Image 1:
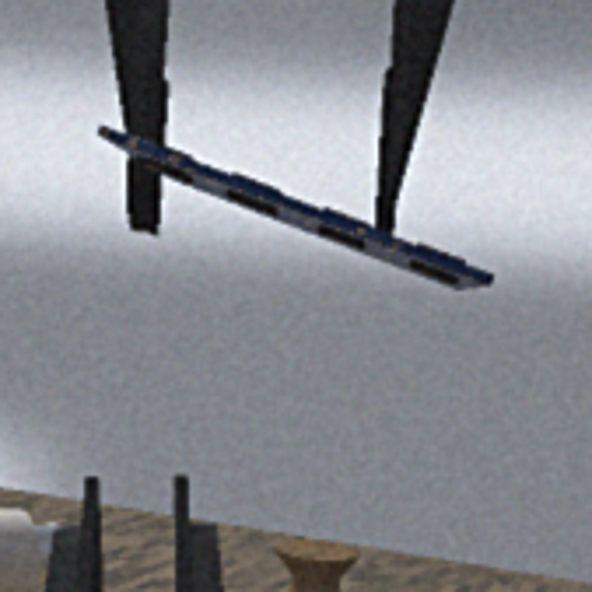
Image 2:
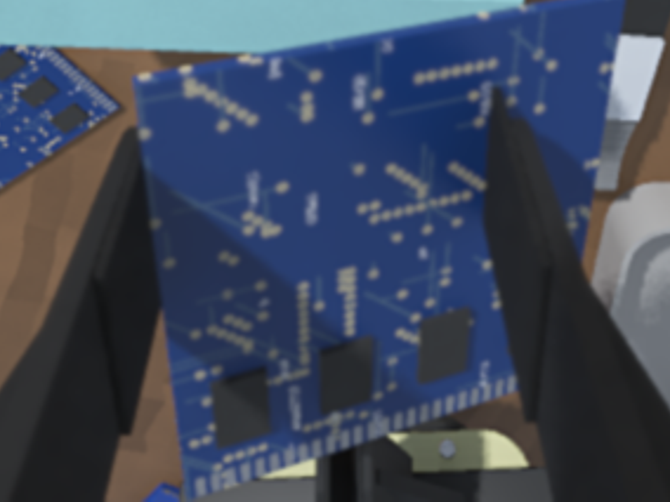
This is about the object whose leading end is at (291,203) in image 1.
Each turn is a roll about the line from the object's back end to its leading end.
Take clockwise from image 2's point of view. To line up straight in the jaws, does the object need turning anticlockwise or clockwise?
Clockwise
